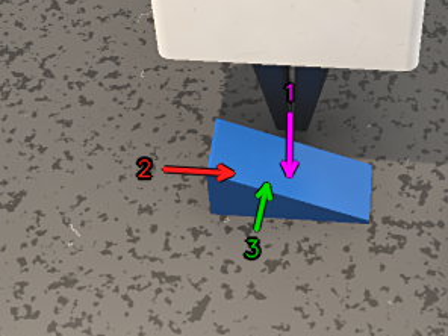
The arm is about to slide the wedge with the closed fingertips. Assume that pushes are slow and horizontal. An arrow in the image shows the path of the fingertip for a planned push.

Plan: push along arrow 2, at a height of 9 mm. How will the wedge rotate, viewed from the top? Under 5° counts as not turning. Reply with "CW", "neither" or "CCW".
neither
